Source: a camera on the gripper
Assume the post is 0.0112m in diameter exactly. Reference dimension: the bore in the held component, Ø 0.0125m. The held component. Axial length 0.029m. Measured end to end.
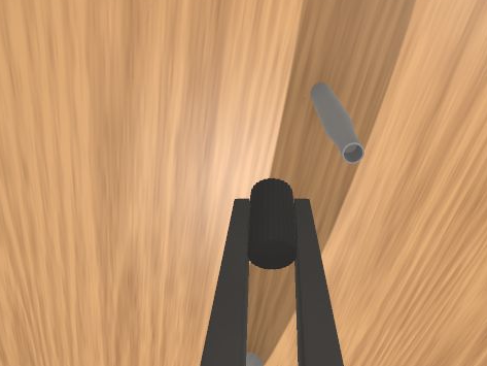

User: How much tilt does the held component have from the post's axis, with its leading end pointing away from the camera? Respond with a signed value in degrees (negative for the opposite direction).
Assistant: -15
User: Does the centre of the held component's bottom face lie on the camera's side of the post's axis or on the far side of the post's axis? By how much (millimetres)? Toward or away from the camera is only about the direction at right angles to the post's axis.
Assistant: 13.0 mm to the camera's side
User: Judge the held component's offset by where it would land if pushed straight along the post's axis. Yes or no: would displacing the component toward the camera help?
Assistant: No
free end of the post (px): (353, 153)
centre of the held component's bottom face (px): (271, 194)
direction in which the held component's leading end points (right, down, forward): [0.00, -0.73, 0.68]
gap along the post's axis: 44.8 mm
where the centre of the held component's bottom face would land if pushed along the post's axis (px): (271, 151)
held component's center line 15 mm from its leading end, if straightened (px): (271, 214)
